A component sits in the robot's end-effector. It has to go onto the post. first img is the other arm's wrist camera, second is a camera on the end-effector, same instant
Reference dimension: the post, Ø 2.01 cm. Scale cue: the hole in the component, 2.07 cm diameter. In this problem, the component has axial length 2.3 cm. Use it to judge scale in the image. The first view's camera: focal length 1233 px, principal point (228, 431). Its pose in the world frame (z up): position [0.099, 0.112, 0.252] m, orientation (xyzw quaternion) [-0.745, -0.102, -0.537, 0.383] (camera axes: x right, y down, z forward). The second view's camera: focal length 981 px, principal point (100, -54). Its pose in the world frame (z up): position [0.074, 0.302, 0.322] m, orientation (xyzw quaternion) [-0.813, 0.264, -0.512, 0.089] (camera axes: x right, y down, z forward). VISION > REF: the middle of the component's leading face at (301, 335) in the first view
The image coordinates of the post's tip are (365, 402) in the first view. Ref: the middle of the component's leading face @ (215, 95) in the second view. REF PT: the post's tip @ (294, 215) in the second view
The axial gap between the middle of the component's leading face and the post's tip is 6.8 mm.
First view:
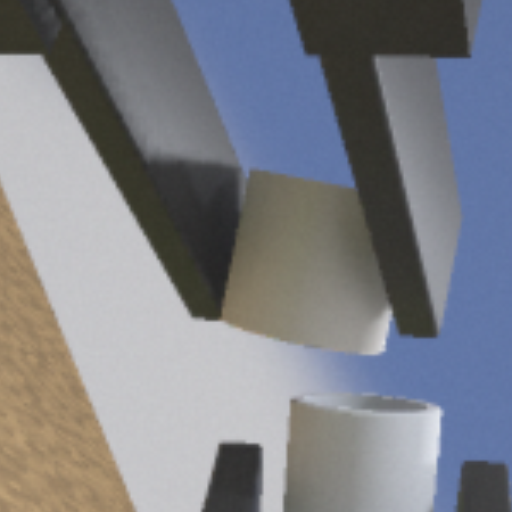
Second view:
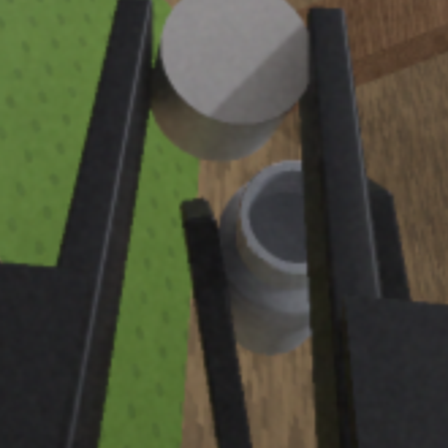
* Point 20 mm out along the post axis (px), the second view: (304, 186)
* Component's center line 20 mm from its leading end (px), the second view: (234, 55)
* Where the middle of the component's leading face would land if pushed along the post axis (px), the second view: (215, 107)
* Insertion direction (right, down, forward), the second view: [0.09, 0.48, 0.87]
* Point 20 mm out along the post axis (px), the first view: (377, 251)
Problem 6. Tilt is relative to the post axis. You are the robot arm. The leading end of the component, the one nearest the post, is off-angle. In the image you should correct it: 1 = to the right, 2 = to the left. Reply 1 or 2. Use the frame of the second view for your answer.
1
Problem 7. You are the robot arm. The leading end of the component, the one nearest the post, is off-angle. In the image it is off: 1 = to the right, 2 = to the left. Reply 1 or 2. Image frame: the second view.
2
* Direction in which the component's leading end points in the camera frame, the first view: [-0.19, 0.96, 0.20]
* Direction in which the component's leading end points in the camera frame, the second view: [-0.05, 0.46, 0.89]
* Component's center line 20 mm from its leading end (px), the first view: (329, 203)
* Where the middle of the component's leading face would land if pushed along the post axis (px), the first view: (298, 380)
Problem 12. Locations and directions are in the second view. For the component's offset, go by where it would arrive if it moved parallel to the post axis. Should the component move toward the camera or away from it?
toward
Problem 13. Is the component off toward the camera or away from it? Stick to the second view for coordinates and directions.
away
